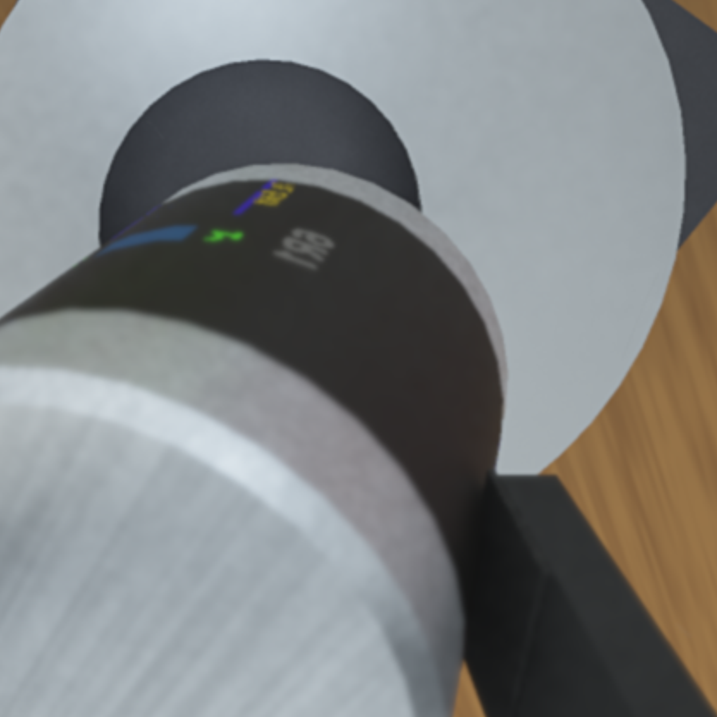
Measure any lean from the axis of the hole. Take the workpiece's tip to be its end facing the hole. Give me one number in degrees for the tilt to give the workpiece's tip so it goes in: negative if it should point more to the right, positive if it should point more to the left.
+19°
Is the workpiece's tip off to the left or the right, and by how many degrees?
The right, 19°
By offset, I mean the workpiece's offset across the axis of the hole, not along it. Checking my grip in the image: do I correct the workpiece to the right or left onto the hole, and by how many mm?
Left, 1.6 mm
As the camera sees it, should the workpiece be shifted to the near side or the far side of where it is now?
the near side
